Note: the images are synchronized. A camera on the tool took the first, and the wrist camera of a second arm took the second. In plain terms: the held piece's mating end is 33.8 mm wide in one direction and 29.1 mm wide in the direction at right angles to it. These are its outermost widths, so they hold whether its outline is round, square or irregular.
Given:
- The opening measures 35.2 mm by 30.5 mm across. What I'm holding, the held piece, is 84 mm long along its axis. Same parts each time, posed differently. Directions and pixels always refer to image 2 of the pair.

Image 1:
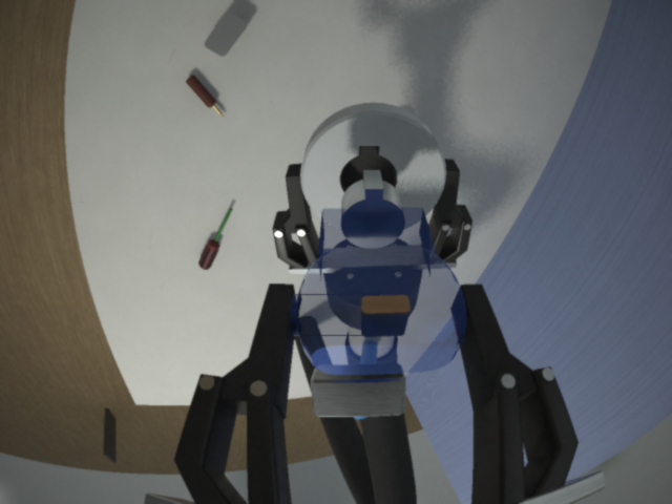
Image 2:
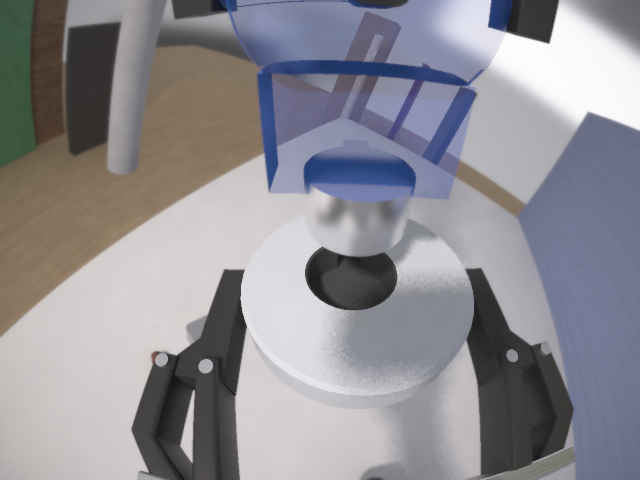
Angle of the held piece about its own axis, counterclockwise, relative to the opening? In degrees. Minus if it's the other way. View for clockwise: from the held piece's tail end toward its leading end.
0
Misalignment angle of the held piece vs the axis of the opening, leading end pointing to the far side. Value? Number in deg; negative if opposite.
0
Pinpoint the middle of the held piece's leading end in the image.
(355, 222)
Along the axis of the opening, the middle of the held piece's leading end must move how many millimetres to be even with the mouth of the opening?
22 mm

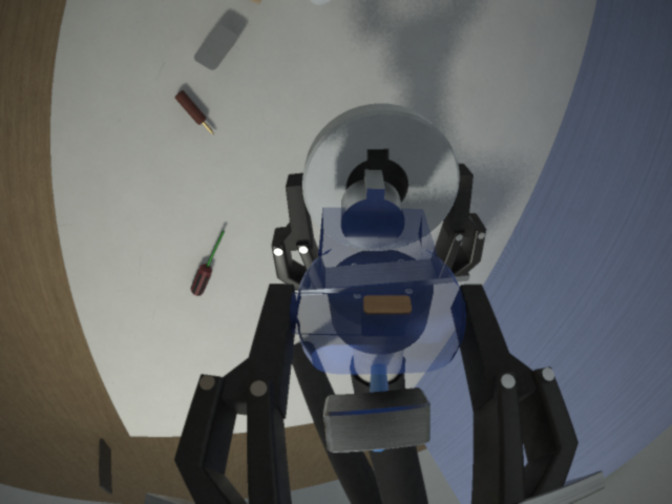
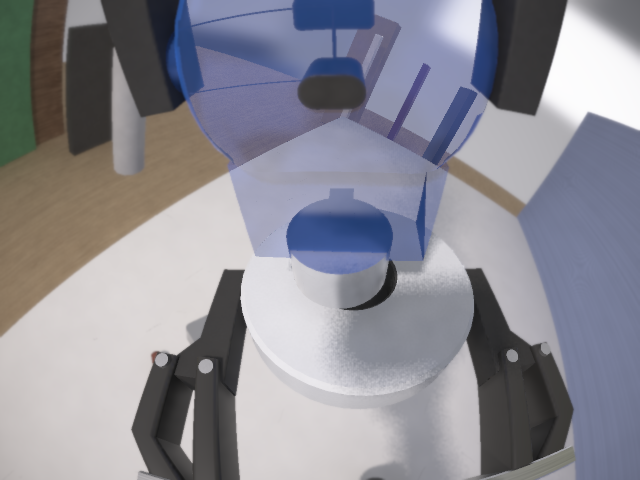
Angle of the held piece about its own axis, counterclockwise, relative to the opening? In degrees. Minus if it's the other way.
-3
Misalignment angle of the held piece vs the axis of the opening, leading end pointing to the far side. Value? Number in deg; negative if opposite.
+4
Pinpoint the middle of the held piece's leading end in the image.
(339, 270)
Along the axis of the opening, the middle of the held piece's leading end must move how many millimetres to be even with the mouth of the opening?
6 mm

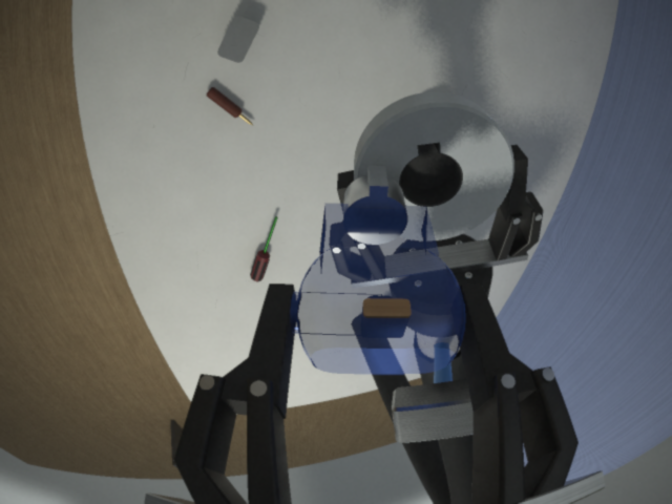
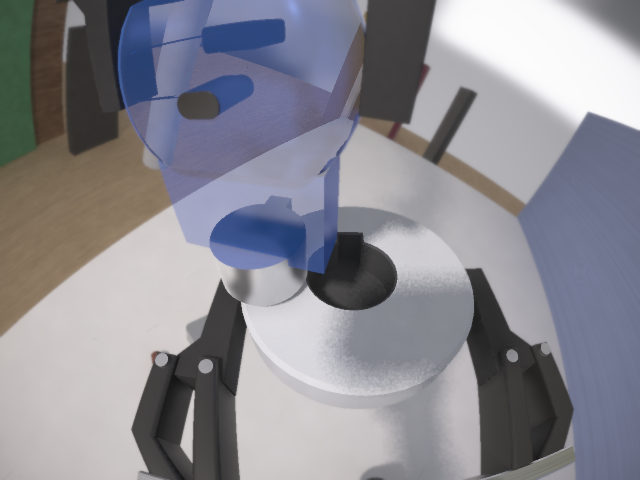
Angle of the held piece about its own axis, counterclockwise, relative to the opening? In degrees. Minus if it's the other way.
-14
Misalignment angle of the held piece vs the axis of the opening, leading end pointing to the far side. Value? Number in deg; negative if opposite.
0
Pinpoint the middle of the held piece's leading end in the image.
(265, 272)
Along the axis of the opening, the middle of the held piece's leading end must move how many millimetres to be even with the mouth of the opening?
2 mm

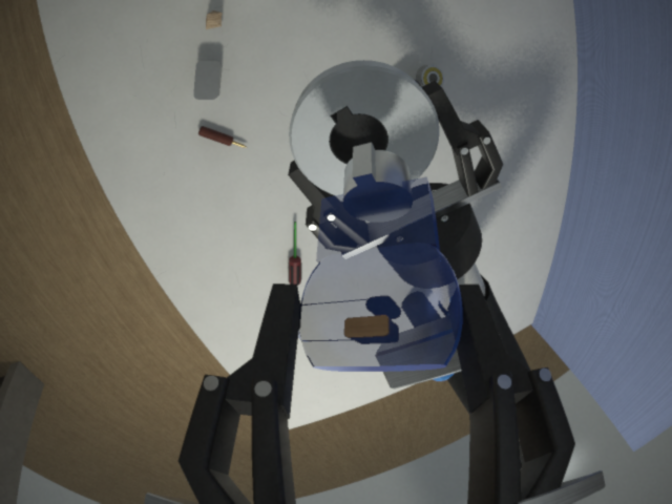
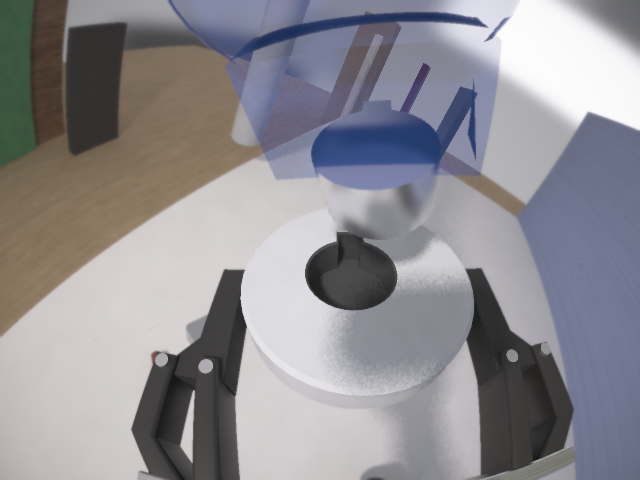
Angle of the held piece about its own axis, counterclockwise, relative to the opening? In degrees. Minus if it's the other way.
-9
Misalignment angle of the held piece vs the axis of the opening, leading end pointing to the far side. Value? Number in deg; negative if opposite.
+15
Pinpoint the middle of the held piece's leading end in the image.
(380, 196)
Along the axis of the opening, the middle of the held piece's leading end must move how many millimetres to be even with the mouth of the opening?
33 mm

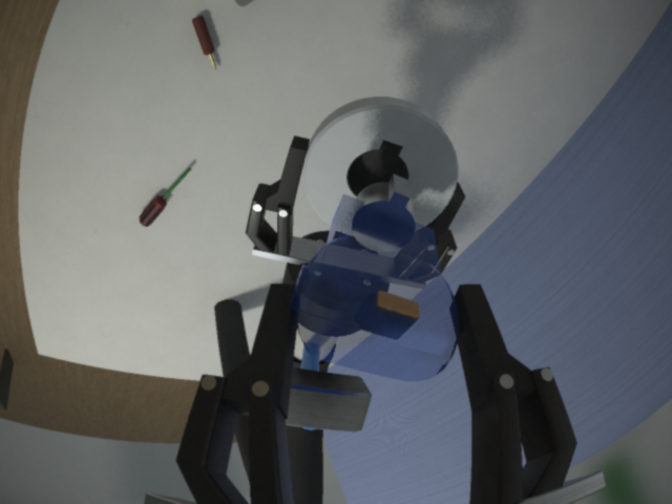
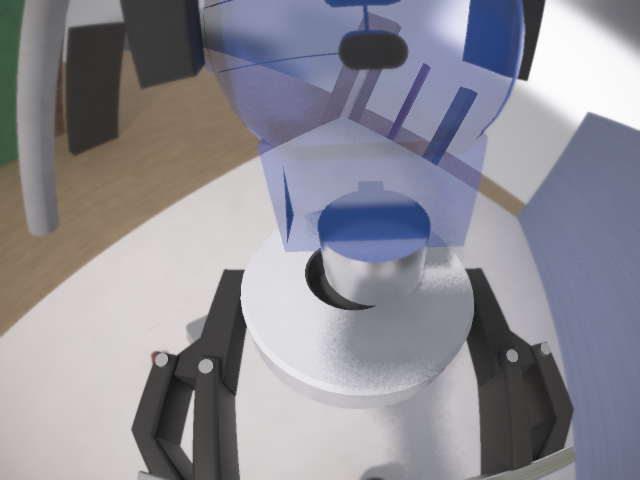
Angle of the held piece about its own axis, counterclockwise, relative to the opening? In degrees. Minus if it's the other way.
-2
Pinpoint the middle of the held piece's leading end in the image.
(373, 267)
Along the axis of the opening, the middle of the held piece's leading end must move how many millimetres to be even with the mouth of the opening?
12 mm

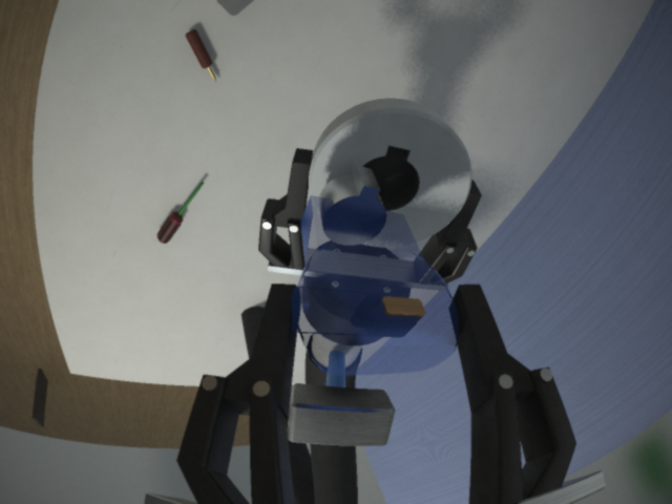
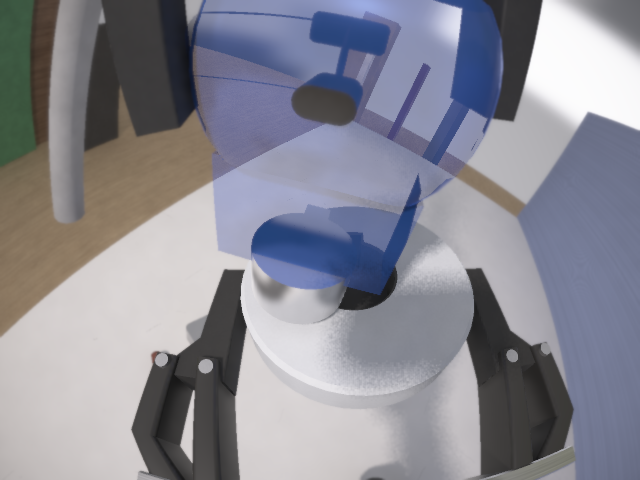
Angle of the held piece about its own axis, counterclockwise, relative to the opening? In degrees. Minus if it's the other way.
-9
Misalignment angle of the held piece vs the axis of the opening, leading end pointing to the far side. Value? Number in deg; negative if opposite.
0
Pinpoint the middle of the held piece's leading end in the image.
(297, 286)
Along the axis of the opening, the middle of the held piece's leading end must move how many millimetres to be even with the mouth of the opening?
3 mm
